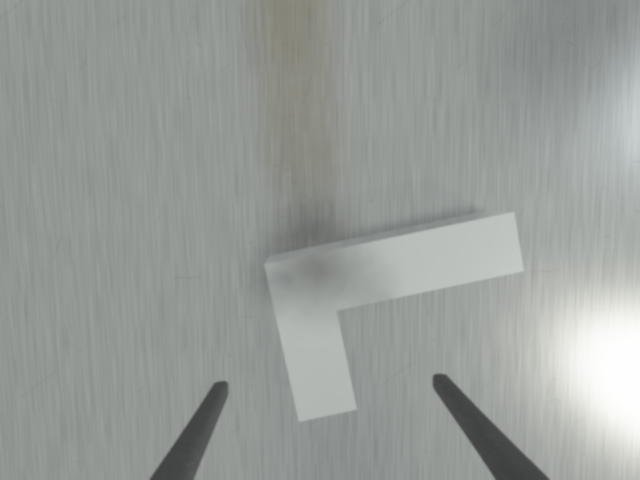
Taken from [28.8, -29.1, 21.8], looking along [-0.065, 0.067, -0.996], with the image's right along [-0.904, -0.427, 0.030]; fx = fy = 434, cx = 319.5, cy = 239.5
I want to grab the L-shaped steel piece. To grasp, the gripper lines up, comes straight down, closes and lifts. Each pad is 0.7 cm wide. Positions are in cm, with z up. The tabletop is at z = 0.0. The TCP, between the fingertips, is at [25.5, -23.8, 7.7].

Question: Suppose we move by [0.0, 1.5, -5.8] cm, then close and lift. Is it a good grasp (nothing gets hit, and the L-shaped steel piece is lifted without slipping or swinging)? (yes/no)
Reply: no

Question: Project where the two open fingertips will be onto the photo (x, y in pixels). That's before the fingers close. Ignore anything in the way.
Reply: [237, 363] and [383, 358]

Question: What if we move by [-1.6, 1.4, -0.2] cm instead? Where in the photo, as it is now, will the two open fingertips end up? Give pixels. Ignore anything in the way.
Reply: [255, 442] and [453, 434]

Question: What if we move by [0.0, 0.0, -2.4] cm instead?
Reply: [239, 362] and [415, 356]
